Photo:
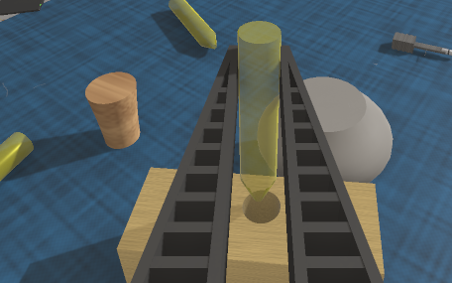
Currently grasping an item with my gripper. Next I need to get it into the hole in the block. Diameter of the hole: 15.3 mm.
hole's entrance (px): [261, 206]
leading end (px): [258, 198]
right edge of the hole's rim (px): [280, 204]
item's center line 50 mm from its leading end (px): [258, 98]
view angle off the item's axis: 40°
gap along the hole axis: 3.6 mm
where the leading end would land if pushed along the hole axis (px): [258, 204]
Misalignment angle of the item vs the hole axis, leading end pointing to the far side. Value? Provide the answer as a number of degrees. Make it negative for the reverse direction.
-1
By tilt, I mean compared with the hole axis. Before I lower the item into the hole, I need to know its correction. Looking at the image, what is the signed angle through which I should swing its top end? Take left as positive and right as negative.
3°
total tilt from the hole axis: 3°
